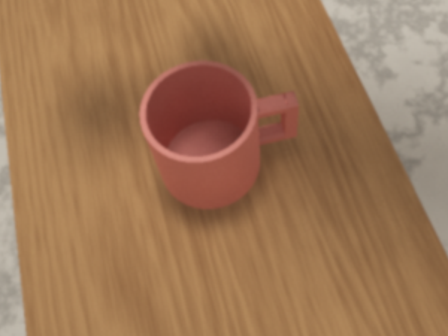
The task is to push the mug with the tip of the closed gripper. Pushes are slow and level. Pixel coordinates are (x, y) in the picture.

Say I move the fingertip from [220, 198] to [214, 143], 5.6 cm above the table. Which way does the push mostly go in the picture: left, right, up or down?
up

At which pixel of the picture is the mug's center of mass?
[214, 139]

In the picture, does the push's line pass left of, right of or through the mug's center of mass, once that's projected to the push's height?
Through it

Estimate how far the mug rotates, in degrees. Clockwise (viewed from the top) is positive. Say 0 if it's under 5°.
0
